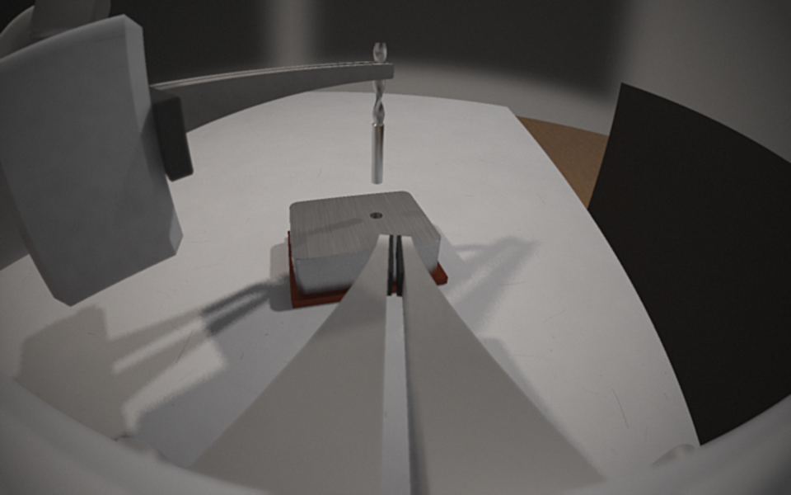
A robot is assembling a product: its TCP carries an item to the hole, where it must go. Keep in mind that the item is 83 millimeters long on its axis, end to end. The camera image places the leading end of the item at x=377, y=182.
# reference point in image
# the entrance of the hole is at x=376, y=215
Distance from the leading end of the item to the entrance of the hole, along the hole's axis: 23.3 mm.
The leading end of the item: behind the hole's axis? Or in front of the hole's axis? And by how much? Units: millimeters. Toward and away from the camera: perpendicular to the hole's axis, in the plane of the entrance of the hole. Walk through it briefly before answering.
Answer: Bottom at x=377, y=182, hole at x=376, y=215
Gap along the axis ≈ 23.3 mm
Pushed straight in, it lands at x=376, y=215
Its miss has a component of 0.3 px toward the viewer
Scale that way ≈ 0.78 px/mm
Offset = 0.3 / 0.78 = 0.4 mm
So: in front, 0.4 mm
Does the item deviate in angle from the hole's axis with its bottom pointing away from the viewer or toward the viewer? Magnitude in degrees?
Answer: 0 degrees
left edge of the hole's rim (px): x=369, y=215
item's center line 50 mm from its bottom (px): x=378, y=101
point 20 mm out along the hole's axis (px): x=376, y=187
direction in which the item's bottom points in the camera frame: [-0.04, 0.82, 0.58]
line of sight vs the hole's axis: 60 degrees
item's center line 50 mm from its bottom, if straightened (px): x=378, y=101
